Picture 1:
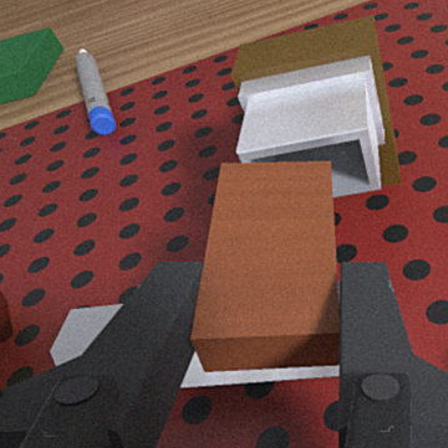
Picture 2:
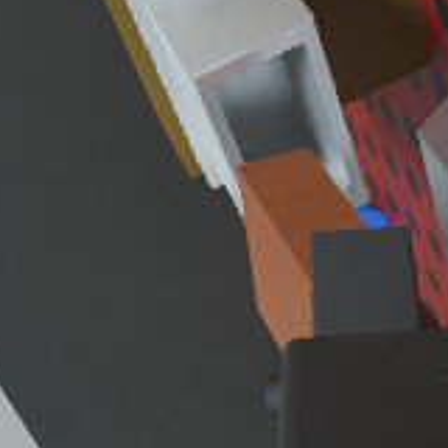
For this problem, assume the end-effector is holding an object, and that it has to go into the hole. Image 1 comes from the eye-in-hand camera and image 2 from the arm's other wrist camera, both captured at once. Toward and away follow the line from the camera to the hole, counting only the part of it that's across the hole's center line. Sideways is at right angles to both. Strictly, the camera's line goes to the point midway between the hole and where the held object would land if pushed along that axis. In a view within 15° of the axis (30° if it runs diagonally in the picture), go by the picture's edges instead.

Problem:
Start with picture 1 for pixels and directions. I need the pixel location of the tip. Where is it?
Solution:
[278, 181]
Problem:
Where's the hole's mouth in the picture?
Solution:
[311, 172]
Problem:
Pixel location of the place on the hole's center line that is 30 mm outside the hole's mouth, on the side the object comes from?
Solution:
[305, 256]
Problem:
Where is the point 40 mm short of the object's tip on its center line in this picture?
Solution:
[271, 317]
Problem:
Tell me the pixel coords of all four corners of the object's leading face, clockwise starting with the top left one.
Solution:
[221, 163], [330, 161], [331, 197], [229, 199]
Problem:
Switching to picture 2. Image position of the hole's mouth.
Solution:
[288, 144]
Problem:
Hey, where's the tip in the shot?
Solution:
[282, 231]
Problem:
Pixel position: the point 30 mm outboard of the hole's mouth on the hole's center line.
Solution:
[364, 262]
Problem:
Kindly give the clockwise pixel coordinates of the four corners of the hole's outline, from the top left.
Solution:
[212, 85], [304, 42], [354, 196], [274, 235]
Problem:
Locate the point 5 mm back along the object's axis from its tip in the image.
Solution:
[294, 250]
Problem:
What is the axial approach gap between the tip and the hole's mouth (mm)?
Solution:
10 mm
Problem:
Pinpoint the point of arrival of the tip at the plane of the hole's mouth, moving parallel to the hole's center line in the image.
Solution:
[259, 193]
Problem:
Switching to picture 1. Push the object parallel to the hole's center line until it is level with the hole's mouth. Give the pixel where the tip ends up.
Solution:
[282, 154]
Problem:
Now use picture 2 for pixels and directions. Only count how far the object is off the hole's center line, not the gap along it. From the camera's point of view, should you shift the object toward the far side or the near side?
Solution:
The near side
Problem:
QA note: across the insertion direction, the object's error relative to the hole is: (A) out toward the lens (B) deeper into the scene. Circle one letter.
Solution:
B
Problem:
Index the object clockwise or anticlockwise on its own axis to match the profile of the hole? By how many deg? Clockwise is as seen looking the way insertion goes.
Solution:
Anticlockwise, 13 degrees
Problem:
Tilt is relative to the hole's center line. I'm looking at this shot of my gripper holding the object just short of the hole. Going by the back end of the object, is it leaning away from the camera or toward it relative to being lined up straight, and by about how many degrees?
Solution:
Toward the camera, 2°
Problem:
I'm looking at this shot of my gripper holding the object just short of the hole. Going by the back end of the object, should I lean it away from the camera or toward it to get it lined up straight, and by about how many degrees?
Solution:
Away from the camera, 2°
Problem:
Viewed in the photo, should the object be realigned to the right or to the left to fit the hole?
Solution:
Right
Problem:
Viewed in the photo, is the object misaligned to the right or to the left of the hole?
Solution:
Left
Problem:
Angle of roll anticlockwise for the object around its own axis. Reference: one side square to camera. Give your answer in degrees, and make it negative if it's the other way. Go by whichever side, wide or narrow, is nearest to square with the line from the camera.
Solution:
-22
